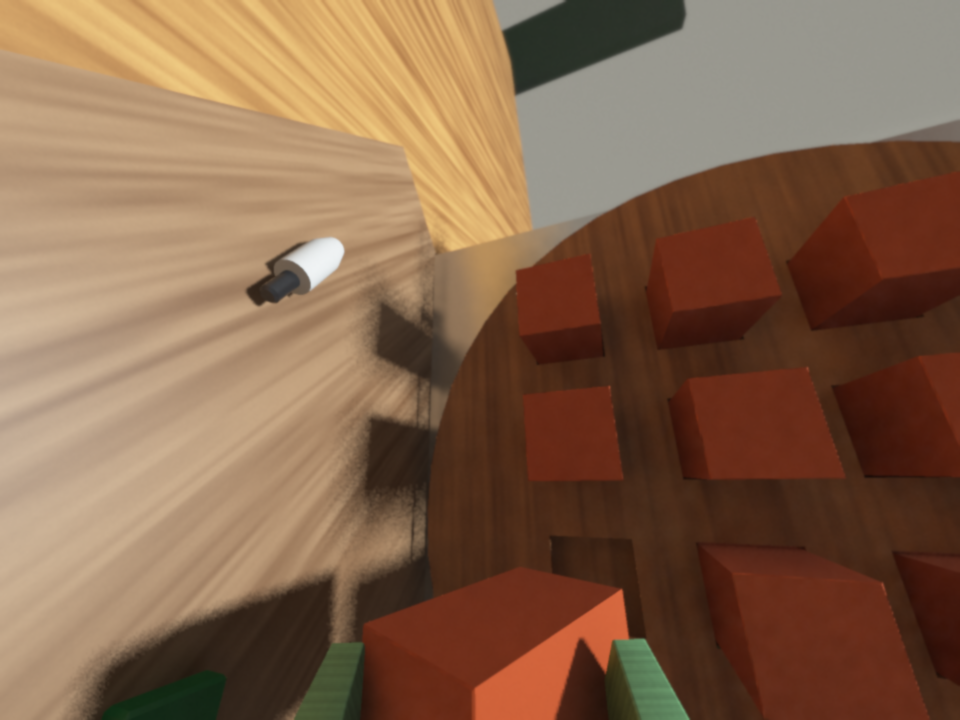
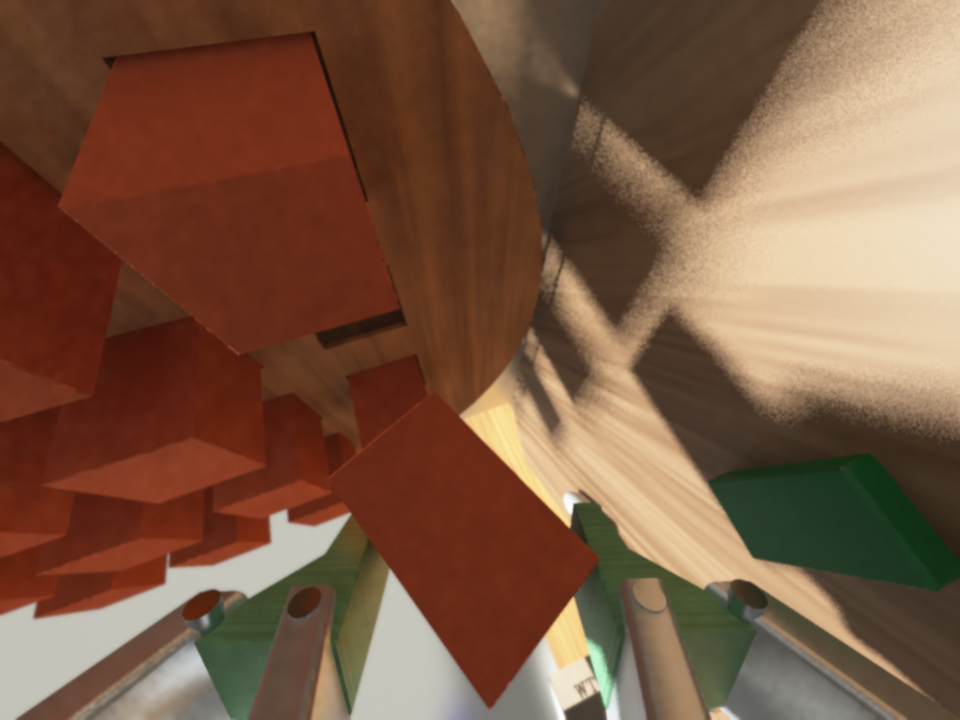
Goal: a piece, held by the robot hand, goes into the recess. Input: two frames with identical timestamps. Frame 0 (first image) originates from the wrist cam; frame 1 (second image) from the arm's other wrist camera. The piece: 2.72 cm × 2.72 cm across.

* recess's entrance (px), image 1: (594,583)
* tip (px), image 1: (572,645)
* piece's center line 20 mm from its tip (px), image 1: (518,686)
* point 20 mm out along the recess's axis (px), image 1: (590,603)
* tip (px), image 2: (397,449)
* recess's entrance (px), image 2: (353,311)
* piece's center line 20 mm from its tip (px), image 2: (452,514)
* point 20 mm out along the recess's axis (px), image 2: (366,364)
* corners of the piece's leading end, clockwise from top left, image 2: (326,478), (433,390), (445,430), (367,499)
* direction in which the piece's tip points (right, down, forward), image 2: [-0.70, -0.62, 0.37]
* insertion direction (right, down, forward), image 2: [-0.35, -0.81, 0.46]
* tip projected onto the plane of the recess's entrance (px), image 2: (361,308)
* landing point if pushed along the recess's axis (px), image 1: (586,583)
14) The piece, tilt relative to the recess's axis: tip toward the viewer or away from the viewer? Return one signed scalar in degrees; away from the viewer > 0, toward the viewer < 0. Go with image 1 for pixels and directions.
-8
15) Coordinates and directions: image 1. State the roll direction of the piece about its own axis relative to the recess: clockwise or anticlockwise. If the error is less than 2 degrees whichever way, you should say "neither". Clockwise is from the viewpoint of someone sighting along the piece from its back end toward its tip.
neither
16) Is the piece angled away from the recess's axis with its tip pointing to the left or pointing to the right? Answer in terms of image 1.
right
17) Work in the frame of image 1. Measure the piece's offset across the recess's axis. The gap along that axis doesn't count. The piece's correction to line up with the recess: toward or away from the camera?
Toward
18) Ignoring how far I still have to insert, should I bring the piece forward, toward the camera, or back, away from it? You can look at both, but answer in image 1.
I should bring it forward.
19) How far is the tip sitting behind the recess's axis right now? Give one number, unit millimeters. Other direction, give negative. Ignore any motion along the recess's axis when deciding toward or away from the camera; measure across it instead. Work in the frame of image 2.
-1
